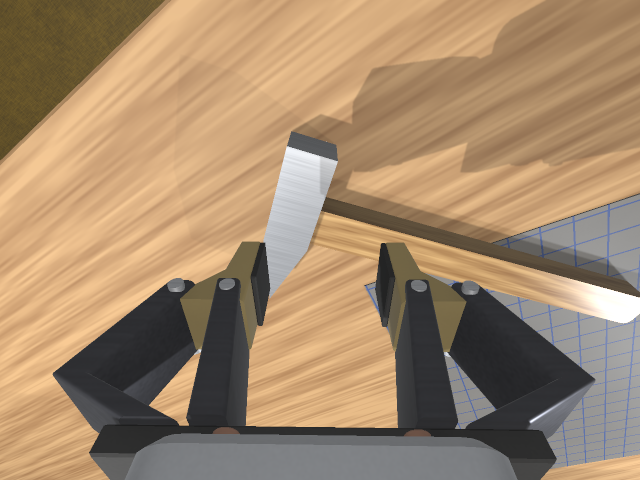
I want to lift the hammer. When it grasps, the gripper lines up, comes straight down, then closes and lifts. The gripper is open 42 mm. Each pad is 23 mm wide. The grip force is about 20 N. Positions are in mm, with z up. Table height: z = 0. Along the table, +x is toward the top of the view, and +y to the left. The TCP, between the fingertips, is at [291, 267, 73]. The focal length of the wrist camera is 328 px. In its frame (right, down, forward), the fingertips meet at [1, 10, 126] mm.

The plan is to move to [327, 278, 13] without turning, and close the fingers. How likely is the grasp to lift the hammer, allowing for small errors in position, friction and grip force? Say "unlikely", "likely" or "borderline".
borderline

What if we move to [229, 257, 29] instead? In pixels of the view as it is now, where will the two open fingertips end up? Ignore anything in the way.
[303, 301] and [374, 302]

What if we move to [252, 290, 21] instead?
[247, 263] and [319, 264]

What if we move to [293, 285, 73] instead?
[221, 261] and [332, 261]

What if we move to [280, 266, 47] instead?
[279, 249] and [369, 250]

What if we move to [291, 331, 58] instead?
[121, 244] and [220, 244]

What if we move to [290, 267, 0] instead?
[286, 188] and [360, 188]

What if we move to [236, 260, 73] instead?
[292, 357] and [380, 358]
